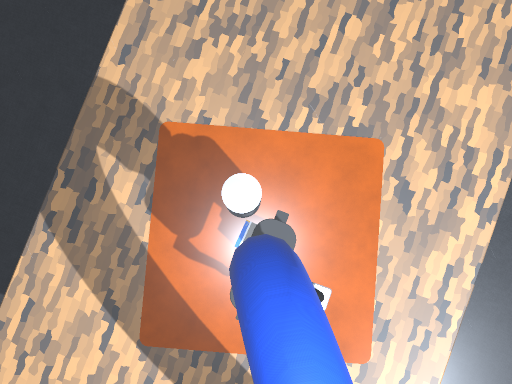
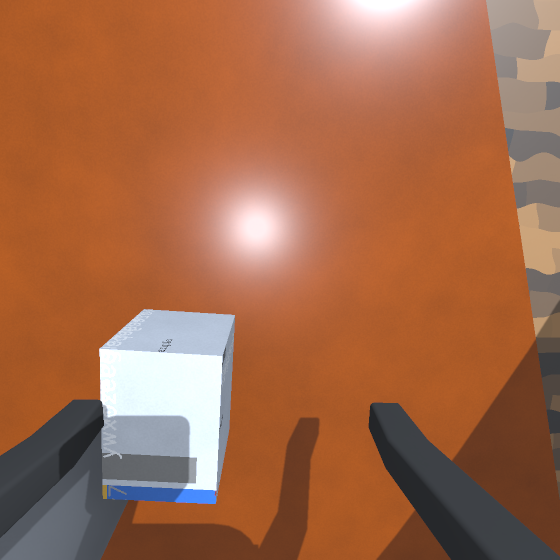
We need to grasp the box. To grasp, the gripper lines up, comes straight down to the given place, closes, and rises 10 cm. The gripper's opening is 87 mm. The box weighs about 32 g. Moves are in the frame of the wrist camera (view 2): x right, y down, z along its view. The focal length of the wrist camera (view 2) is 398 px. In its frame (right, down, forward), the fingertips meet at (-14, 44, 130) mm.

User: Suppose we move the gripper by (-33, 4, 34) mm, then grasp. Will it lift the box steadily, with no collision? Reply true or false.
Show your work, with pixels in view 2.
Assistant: Open fingertips: (59, 396) and (271, 399)
Their height above the table: 30 mm
Way in: clear.
The fingers overlap it by 19 mm from their tips.
Width at the pads: 42 mm
Once gripped, the pads press on it head-on.
Weight: about 32 g
Center of mass: (176, 396), 2 mm horizontally from the middle of where it's gripped
The pads can hold that.
Answer: true
